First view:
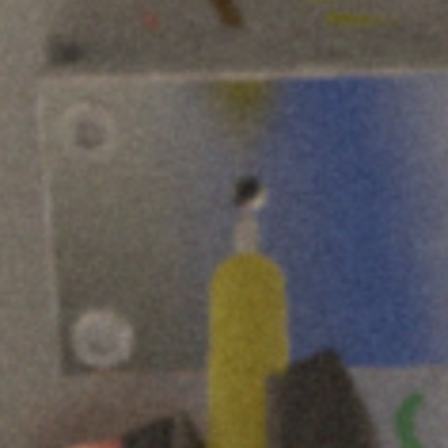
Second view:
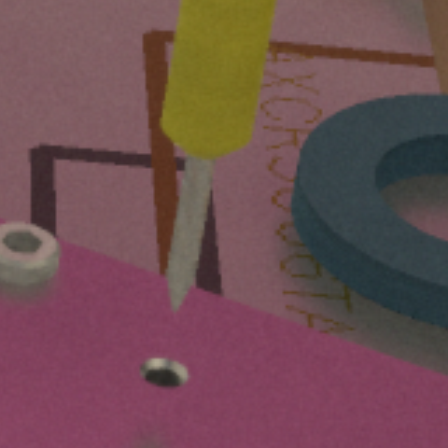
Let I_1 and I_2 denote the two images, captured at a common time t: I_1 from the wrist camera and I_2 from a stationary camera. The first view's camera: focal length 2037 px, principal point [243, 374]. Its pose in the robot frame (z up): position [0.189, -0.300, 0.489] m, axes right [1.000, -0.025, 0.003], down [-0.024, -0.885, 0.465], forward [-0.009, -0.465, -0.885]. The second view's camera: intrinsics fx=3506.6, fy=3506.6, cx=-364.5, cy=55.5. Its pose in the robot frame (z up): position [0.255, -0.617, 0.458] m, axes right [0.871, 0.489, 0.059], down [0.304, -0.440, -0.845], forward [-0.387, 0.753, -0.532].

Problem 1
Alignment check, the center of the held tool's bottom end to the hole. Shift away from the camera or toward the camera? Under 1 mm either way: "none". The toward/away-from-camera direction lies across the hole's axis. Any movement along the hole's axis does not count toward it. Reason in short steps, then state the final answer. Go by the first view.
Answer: The first view: tip at [247, 213], hole at [247, 192]
The second view: tip at [174, 310], hole at [164, 372]
Let g be the gap along the axis, d the offset away from the first view's camera, and s the offset to the right in the first view
s ≈ -0.1 mm
In the first view it looks 2.2 mm out along the axis: 0.39 g + 0.92 d = 2.2
In the second view it looks 5.2 mm out along the axis: 0.81 g - 0.56 d - 0.17 s = 5.2
Solving: g = 6.2 mm, d = -0.2 mm
Answer: none
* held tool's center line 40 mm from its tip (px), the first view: [249, 392]
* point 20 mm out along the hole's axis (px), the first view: [249, 270]
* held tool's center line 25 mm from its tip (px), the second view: [219, 55]
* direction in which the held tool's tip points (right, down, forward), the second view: [-0.06, 0.84, 0.53]
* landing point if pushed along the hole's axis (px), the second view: [164, 371]
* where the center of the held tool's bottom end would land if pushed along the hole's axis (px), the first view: [247, 190]
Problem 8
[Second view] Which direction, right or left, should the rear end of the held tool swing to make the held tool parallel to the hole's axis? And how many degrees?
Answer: 0°
